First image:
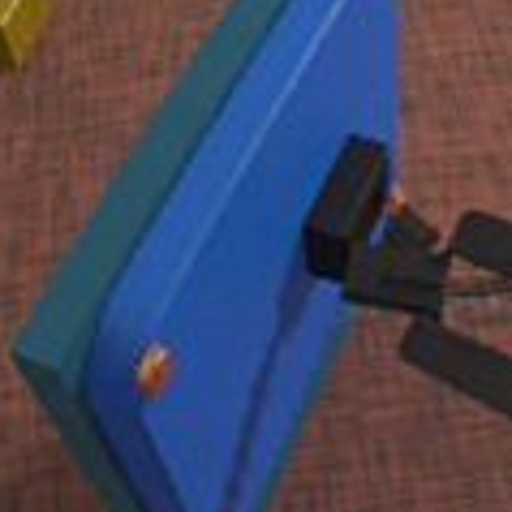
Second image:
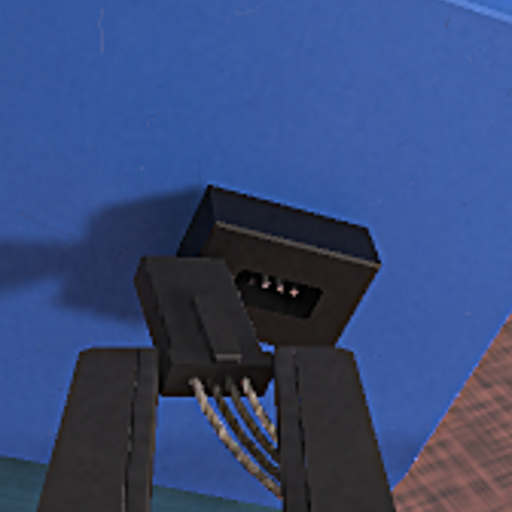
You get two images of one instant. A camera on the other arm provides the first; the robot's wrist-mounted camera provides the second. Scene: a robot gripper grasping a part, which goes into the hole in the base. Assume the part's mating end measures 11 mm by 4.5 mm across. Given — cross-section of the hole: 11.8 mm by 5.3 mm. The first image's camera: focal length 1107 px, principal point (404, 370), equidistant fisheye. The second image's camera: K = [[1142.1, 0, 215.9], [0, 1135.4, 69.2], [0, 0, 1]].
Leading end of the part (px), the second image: (178, 269)
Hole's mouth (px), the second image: (274, 294)
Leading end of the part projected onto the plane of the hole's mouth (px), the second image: (178, 263)

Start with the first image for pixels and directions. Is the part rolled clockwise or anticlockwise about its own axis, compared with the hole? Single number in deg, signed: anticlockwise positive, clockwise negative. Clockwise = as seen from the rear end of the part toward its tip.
6

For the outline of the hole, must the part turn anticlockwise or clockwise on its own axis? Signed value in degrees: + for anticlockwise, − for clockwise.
-6
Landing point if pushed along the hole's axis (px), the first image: (341, 269)
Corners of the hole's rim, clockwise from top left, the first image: (379, 184), (380, 201), (357, 247), (356, 231)
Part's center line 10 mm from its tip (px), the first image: (400, 279)
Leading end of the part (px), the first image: (346, 271)
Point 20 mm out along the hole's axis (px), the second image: (303, 410)
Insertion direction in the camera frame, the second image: [-0.11, -0.48, 0.87]

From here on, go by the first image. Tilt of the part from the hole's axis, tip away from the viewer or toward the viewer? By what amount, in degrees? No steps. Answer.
6 degrees toward

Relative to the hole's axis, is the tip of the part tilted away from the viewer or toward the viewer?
Toward
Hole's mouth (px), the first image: (368, 215)

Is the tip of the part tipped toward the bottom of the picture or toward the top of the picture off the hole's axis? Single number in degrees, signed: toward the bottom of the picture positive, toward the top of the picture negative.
8
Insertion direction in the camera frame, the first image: [-0.94, -0.31, 0.16]
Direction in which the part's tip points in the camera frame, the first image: [-0.98, -0.17, 0.07]

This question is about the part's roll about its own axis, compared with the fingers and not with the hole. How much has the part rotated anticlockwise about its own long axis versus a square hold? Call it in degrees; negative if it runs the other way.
-17
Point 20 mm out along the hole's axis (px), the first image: (469, 246)
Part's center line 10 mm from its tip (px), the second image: (200, 327)

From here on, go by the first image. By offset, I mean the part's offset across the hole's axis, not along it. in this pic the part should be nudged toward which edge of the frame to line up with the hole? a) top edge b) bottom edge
a

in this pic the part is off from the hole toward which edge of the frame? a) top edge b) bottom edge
b

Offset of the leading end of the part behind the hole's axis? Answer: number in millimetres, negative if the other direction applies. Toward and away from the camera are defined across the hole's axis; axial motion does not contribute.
-8.2

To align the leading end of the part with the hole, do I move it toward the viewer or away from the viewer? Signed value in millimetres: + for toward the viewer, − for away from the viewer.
-8.2
